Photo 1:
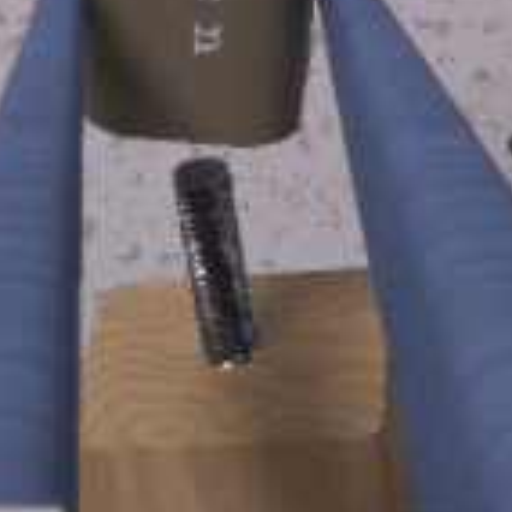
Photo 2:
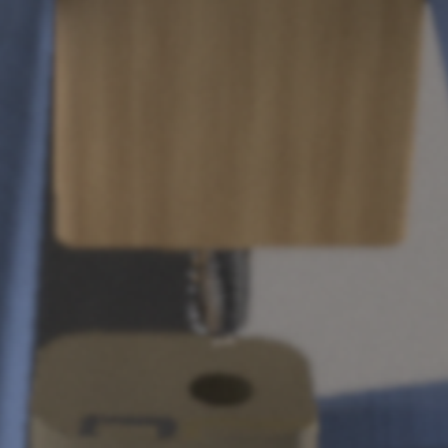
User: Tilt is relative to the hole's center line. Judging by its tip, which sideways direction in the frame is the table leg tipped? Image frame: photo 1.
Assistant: Left
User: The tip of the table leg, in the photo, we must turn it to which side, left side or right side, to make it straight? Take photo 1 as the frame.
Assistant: right
